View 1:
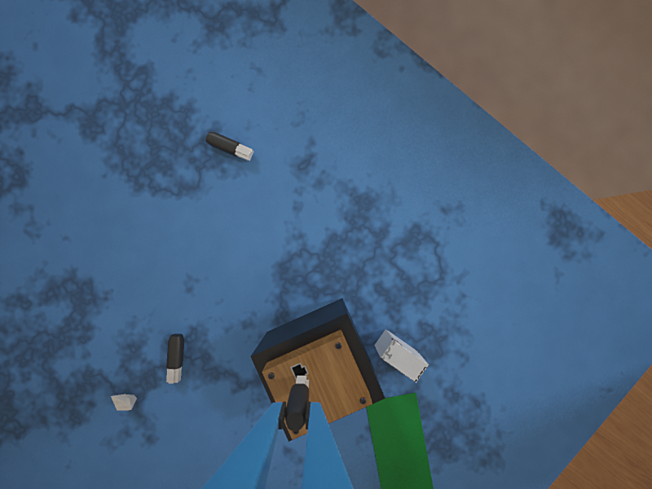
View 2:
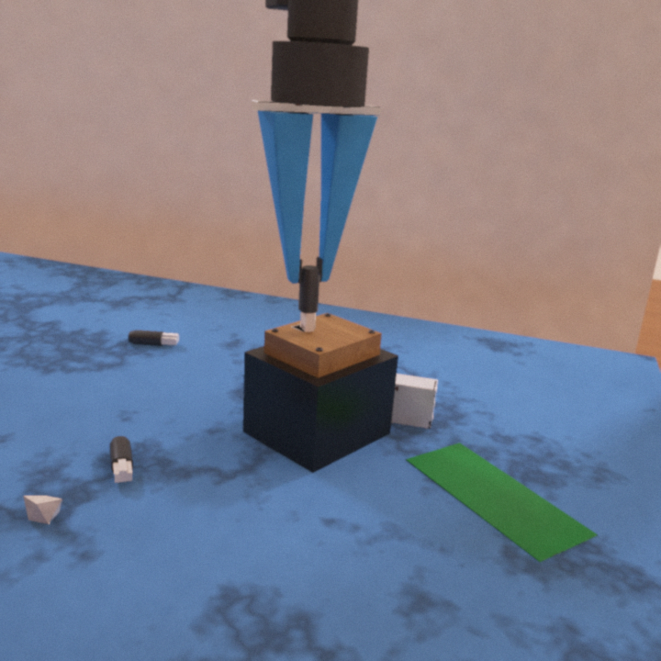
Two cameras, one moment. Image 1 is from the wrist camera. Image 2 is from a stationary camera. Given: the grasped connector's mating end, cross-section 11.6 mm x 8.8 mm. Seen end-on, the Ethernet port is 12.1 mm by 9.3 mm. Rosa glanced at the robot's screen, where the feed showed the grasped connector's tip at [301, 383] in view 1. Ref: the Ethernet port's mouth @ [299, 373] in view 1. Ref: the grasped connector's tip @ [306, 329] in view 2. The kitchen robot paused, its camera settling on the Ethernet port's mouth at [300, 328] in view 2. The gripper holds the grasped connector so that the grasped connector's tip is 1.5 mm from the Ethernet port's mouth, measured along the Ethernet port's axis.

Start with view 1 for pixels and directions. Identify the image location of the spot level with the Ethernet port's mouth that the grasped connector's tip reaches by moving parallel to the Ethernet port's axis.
[301, 382]
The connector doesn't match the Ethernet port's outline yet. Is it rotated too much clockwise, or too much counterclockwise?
It's rotated too much clockwise.
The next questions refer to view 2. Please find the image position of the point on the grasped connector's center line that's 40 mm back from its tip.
[309, 278]
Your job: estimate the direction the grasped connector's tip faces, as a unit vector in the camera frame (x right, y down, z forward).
[-0.06, 0.93, 0.35]
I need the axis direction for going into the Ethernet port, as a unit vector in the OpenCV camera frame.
[-0.06, 0.93, 0.35]
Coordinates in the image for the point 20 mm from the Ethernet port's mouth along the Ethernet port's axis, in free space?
[302, 303]
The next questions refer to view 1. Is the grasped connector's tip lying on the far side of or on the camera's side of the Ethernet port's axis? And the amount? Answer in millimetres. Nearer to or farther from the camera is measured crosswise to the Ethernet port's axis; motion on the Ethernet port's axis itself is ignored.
Far side, 6 mm
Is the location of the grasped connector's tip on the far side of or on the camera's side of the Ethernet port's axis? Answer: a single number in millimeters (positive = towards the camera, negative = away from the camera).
-6
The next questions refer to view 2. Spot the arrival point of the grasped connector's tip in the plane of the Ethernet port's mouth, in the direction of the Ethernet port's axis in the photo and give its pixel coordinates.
[306, 331]
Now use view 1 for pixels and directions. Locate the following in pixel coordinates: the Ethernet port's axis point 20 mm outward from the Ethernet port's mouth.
[296, 385]
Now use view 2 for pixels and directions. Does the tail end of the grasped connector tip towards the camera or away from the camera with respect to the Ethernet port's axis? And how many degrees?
0°
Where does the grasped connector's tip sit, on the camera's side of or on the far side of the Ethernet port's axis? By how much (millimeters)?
Camera's side, 6 mm
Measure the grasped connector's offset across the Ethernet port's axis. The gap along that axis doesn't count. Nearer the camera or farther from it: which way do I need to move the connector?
Farther from it.
